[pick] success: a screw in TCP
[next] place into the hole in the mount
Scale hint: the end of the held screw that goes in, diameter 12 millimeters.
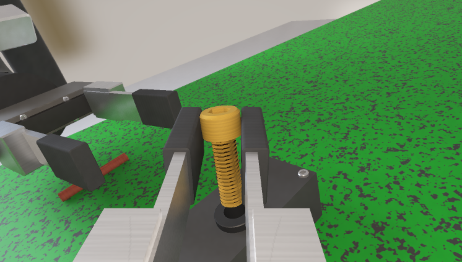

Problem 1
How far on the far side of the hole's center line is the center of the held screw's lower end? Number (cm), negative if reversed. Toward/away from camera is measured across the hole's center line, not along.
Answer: -0.55
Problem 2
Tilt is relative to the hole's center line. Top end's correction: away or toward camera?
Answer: toward
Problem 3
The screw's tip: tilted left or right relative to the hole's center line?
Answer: left
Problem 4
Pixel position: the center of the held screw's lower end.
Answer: [232, 201]
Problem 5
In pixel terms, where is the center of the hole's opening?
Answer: [235, 209]
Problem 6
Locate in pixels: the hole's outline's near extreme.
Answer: [237, 217]
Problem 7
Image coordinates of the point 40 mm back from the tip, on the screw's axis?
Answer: [221, 126]
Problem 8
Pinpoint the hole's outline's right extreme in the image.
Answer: [246, 205]
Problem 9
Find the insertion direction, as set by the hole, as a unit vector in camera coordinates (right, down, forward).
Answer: [0.23, 0.87, 0.44]
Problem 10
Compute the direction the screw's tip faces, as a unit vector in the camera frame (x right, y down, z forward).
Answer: [0.12, 0.94, 0.32]
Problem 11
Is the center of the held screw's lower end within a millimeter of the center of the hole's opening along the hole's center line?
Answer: no
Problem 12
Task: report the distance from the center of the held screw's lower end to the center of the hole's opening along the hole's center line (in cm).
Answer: 1.08 cm
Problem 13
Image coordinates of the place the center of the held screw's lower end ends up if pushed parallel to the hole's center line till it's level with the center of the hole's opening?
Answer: [237, 216]
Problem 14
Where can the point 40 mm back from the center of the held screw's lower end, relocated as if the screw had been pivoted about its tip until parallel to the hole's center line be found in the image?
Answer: [210, 133]
